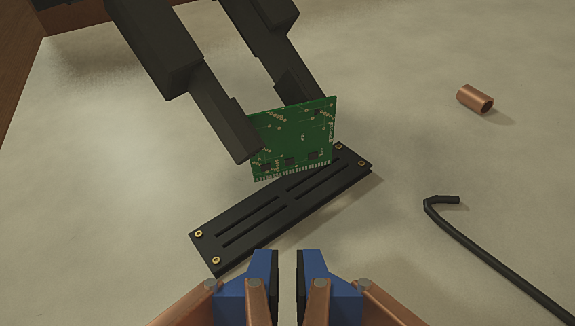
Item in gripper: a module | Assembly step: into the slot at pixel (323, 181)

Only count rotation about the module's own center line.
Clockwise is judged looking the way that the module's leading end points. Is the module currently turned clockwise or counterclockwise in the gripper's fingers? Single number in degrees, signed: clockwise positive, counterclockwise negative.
26
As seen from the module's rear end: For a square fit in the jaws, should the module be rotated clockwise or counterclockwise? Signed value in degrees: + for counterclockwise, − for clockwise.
26
